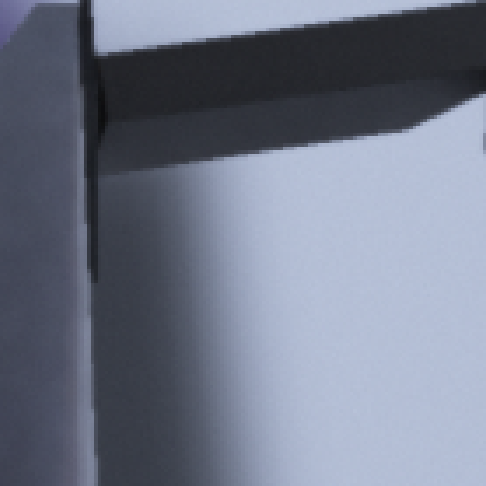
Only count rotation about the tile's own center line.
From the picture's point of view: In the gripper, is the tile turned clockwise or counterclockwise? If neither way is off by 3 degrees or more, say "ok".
Counterclockwise
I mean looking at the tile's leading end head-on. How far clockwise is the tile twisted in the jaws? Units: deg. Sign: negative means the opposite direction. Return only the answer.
8
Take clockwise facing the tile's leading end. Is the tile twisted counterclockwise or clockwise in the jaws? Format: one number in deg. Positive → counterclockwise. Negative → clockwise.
-8
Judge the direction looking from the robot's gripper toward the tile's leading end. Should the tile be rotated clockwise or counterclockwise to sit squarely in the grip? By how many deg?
8 degrees clockwise
